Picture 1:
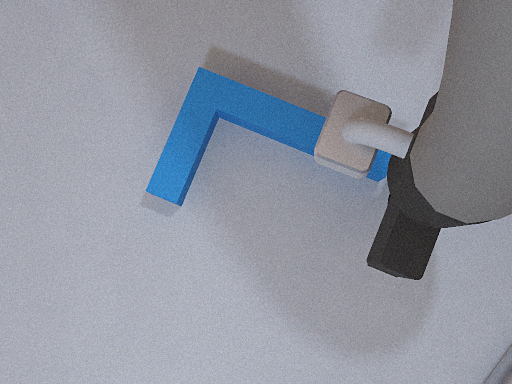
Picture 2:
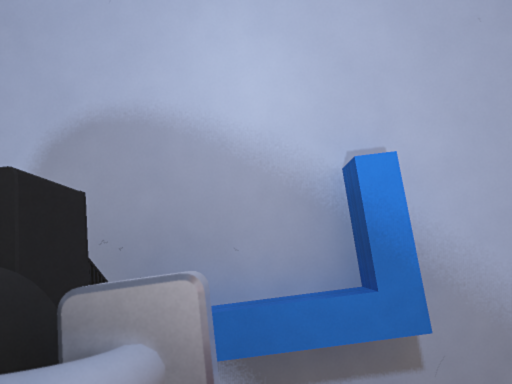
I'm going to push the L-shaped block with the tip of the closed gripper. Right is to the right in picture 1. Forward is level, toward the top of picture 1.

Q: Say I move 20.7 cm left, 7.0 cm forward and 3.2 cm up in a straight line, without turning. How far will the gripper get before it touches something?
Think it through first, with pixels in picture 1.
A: Path of the gripper's tip: (395, 194) to (120, 95)
Height above the table: 0.4 cm to 3.6 cm
After 1.0 cm, a finger hits the L-shaped block at (385, 177).
Answer: About 1.0 cm
